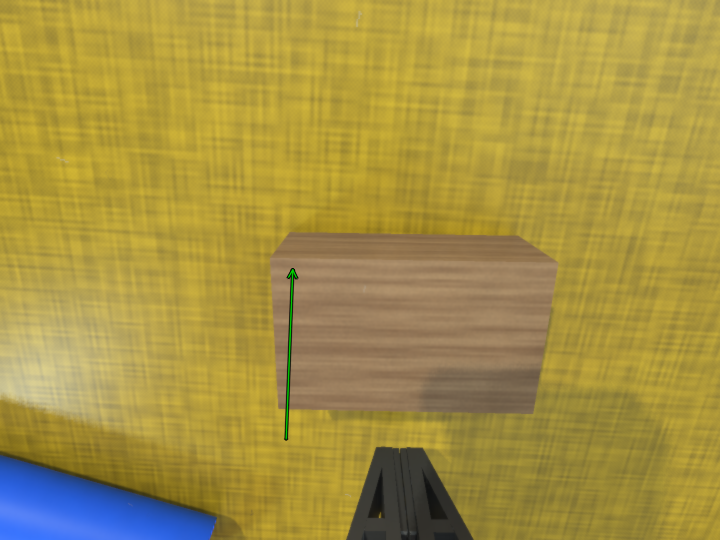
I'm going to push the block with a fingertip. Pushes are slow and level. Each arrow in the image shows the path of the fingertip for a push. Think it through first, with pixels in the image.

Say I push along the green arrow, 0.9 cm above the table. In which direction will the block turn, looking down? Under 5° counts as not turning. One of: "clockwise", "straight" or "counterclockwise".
Center of mass: [404, 317]
Path: [286, 439] to [292, 269]
Looking along the push, its line passes 2.7 cm left of the center of mass.
Pushing on the left turns it clockwise.
Answer: clockwise
